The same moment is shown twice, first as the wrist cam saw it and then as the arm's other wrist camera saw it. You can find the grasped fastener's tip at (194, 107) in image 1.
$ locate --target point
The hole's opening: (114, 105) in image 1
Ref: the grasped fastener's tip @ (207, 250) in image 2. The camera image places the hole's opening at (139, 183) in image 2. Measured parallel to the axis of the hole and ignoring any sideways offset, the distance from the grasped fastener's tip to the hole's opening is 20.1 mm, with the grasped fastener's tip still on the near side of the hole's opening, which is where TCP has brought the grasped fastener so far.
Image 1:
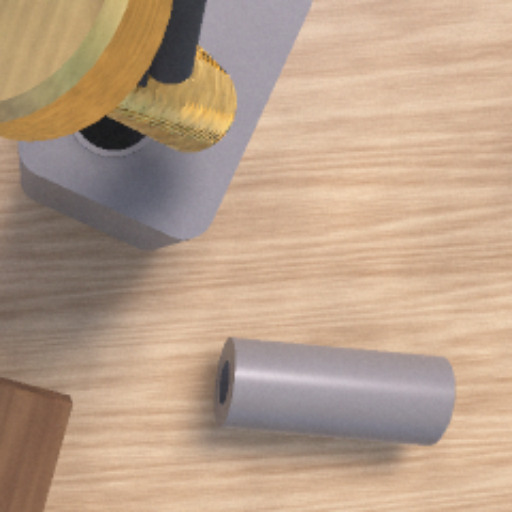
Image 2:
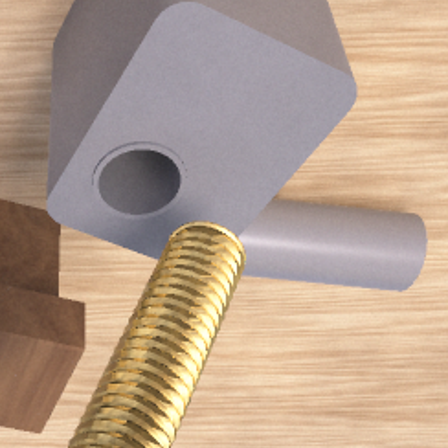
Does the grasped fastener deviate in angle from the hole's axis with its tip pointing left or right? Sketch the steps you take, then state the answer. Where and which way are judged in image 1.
Tip at (194, 107)
50 mm back along its center line: (135, 64)
If it were straight, that would be at (241, 57)
The difference has a component of 102.3 px left
At about 5.58 px/mm, that's 102.3 / 5.58 = 18.3 mm
Its rear end leans asin(18.3 / 50) = 21° that way, so its tip points right
So: Right
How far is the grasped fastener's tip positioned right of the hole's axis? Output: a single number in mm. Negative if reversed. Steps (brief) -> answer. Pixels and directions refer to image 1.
Tip at (194, 107), hole at (114, 105)
Gap along the axis ≈ 20.1 mm
Pushed straight in, it lands at (181, 122)
Its miss has a component of 67.0 px right
Scale that way ≈ 4.06 px/mm
Offset = 67.0 / 4.06 = 16.5 mm
So: 16.5
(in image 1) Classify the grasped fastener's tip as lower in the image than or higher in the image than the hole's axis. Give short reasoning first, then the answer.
Tip at (194, 107), hole at (114, 105)
Gap along the axis ≈ 20.1 mm
Pushed straight in, it lands at (181, 122)
Its miss has a component of 17.0 px down in the image
Scale that way ≈ 4.34 px/mm
Offset = 17.0 / 4.34 = 3.9 mm
So: Lower
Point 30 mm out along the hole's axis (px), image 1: (126, 79)
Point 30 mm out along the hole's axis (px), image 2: (144, 265)
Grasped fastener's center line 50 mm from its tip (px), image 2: (140, 400)
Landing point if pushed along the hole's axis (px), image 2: (200, 197)
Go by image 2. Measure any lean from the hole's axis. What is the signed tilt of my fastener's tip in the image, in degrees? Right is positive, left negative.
21°
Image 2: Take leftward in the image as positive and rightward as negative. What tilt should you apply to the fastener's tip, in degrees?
21°
